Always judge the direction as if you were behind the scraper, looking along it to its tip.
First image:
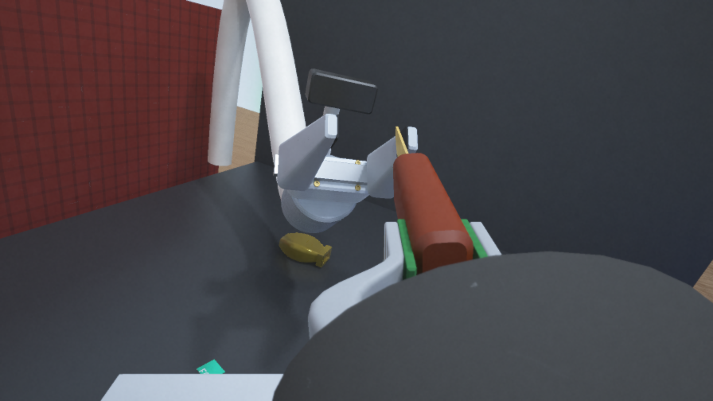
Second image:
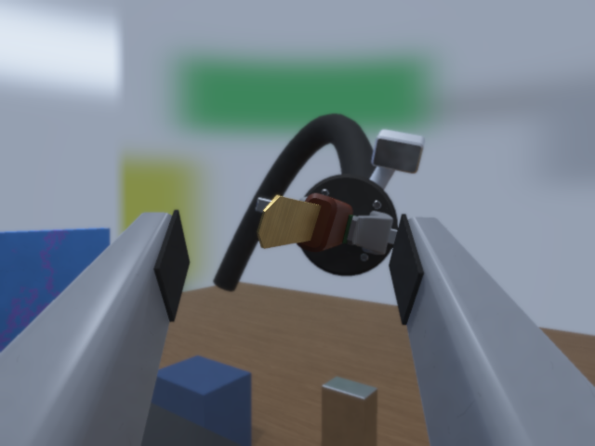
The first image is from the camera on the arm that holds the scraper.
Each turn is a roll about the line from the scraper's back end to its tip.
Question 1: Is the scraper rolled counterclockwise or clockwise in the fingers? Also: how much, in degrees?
Counterclockwise, 4 degrees
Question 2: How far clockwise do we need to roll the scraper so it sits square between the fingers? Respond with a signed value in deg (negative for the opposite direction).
4
